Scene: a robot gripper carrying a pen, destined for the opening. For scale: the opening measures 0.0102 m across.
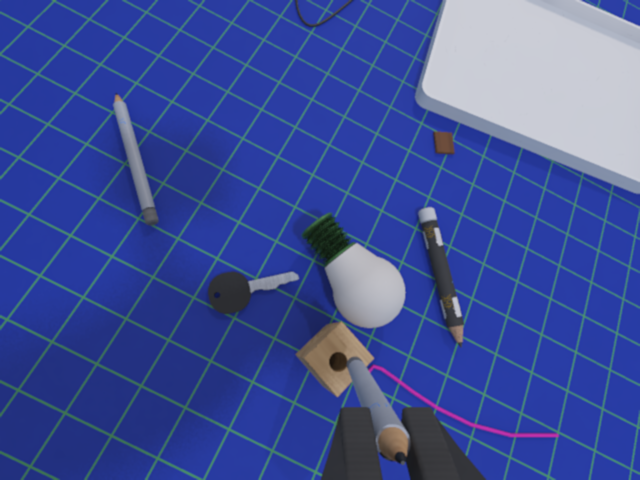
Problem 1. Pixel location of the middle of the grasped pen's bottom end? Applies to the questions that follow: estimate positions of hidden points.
(354, 364)

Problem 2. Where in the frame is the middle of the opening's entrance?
(338, 361)

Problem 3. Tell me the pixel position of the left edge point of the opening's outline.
(328, 362)

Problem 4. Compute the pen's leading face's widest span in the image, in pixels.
13 px

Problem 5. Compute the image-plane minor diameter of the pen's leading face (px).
12 px

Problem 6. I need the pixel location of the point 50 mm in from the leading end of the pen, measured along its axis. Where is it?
(368, 393)

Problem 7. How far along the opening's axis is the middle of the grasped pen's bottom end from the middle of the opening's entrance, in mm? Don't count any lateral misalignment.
Can't tell exactly when looking along the axis: roughly 16 to 37 mm. A side view would settle it.

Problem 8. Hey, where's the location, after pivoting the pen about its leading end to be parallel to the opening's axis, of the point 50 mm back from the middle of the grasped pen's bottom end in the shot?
(391, 374)

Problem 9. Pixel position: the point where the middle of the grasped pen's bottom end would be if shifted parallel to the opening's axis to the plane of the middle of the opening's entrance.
(345, 362)

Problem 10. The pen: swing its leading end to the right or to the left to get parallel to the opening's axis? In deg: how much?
left, 9 deg

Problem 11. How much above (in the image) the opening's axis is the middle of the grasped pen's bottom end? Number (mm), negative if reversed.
-0.1

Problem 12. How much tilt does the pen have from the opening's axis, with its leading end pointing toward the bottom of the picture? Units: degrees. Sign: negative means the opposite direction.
-7

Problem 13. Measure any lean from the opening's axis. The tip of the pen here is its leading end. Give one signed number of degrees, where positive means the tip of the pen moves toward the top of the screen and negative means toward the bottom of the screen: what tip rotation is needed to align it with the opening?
-7

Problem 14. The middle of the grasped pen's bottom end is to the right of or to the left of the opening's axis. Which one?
right

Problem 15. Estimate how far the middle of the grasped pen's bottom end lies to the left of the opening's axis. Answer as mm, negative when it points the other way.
-4.1
